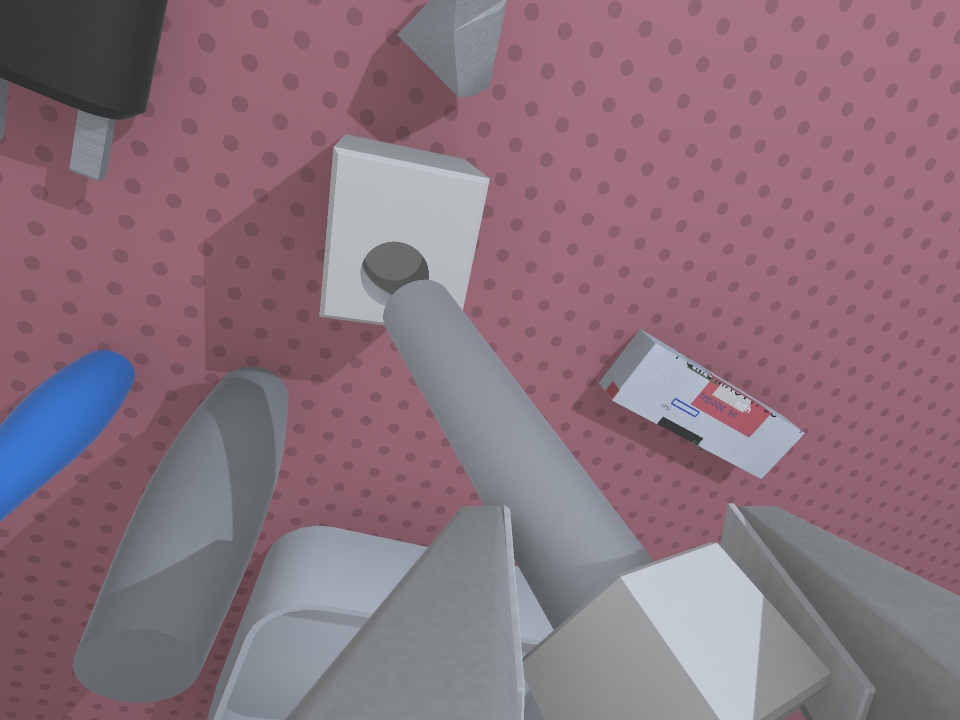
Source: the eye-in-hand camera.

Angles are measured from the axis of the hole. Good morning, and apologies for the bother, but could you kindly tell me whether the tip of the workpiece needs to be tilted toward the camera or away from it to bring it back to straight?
Away
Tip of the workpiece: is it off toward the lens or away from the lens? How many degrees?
Toward the lens, 15°
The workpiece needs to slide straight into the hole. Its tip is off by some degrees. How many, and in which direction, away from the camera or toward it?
15 degrees, toward the camera.
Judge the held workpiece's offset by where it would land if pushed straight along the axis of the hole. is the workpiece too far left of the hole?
no
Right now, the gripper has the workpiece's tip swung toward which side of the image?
Left
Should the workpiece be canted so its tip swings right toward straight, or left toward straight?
Right
